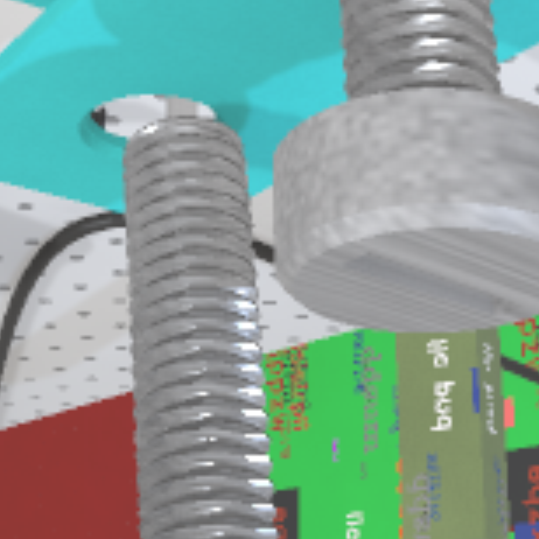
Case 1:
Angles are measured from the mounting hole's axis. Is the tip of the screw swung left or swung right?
It's swung left.

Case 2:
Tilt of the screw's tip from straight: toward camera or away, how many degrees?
Away, 9°

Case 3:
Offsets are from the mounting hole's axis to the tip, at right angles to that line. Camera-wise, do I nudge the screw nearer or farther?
farther

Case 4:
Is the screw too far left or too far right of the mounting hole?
right

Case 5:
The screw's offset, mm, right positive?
4.0 mm
